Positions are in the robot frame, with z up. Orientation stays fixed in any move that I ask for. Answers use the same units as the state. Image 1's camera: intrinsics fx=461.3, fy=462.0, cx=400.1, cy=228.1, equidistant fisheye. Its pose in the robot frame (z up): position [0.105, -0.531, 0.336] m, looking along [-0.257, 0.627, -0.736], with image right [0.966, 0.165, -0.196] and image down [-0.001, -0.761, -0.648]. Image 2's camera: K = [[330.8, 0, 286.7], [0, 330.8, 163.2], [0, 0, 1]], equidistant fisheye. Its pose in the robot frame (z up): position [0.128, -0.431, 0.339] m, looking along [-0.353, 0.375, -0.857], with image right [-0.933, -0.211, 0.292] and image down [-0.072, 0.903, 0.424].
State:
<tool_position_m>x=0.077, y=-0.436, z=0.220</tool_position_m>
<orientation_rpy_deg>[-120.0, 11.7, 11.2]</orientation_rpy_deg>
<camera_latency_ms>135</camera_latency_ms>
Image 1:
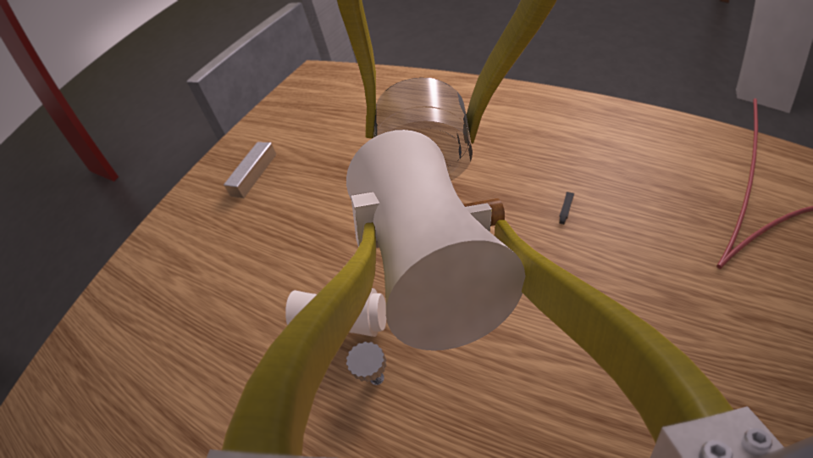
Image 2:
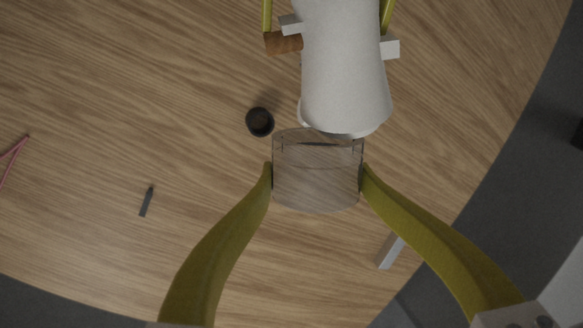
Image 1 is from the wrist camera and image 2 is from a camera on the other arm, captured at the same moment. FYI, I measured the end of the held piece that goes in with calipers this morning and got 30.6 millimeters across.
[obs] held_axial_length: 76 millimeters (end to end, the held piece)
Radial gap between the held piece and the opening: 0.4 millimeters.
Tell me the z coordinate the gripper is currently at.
0.220 m
